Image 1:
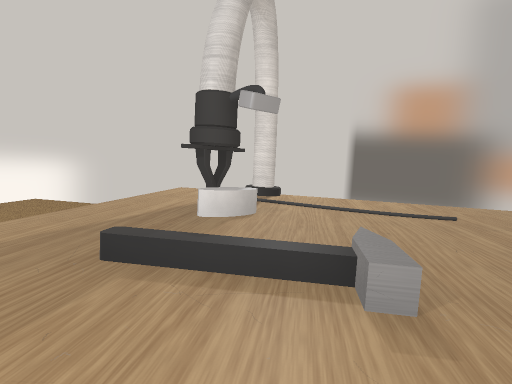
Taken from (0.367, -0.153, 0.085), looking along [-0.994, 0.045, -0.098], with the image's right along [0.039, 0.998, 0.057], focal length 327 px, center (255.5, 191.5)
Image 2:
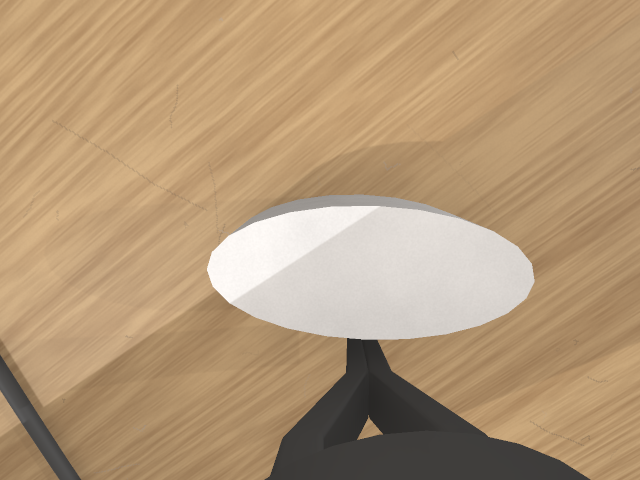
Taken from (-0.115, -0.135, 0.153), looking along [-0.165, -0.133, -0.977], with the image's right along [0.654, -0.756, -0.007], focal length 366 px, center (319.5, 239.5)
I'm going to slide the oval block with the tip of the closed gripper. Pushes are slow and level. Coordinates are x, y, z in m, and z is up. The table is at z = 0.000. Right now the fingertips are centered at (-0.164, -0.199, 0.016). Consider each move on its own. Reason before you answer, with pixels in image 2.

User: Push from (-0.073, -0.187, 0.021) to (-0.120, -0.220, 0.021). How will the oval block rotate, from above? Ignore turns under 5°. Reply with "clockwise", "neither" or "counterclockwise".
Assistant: Center of mass: (364, 259)
Path: (511, 168) to (481, 318)
Looking along the push, its line passes 0.048 m left of the center of mass.
Pushing on the left turns it clockwise.
Answer: clockwise

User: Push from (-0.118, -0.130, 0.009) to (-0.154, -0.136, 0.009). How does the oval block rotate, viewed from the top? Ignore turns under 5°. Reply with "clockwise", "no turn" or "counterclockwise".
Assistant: Center of mass: (364, 259)
Path: (306, 159) to (260, 237)
Looking along the push, its line passes 0.038 m right of the center of mass.
Pushing on the right turns it counterclockwise.
Answer: counterclockwise

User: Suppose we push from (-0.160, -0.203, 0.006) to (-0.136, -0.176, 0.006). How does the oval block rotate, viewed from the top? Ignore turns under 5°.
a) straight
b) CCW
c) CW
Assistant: Center of mass: (364, 259)
Path: (372, 344) to (362, 265)
The line of the push goes through the center of mass.
That leaves almost no lever to turn it.
Answer: a

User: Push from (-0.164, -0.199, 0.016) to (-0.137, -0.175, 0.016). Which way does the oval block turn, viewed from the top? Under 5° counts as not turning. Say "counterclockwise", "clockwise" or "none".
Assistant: Center of mass: (364, 259)
Path: (361, 357) to (361, 274)
Looking along the push, its line passes 0.001 m left of the center of mass.
That leaves almost no lever to turn it.
Answer: none

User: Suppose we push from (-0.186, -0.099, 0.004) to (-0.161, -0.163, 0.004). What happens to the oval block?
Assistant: Center of mass: (364, 259)
Path: (144, 236) to (300, 288)
Looking along the push, its line passes 0.024 m right of the center of mass.
Pushing on the right turns it counterclockwise.
Answer: It slides, and turns counterclockwise by about 15° (seen from above).
